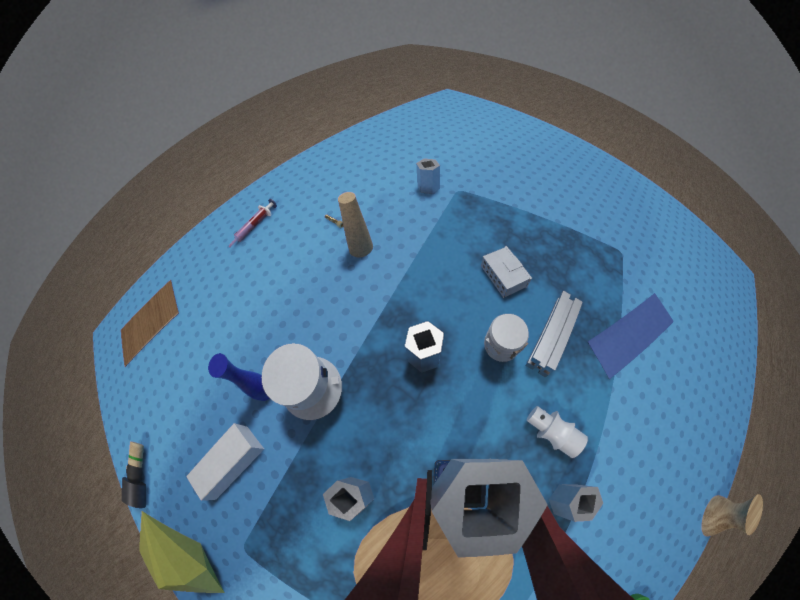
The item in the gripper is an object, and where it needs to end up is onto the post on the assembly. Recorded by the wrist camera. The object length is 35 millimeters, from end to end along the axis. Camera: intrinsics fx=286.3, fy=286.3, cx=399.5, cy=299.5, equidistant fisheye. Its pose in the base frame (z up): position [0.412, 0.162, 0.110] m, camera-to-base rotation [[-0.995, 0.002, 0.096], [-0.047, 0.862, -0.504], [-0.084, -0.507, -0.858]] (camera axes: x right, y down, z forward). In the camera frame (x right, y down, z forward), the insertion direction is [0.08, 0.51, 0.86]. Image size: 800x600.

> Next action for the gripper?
It's lined up and straight, so slide it straight on.

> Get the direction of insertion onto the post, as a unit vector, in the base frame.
[0.00, 0.00, -1.00]

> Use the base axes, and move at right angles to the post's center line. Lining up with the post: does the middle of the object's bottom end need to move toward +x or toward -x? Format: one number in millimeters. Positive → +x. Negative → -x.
0

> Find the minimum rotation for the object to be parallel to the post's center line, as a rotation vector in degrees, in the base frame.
[0, 0, 0]
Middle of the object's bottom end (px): (469, 491)
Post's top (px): (468, 491)
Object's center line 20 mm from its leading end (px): (480, 500)
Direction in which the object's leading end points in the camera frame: [0.08, 0.50, 0.86]
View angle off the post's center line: 11.6°

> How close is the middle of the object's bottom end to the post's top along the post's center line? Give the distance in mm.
Hard to tell from nearly end-on: probably 0 to 9 mm. A side view would settle it.
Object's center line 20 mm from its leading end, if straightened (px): (479, 500)
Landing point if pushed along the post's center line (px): (469, 491)
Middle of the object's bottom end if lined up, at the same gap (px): (469, 492)
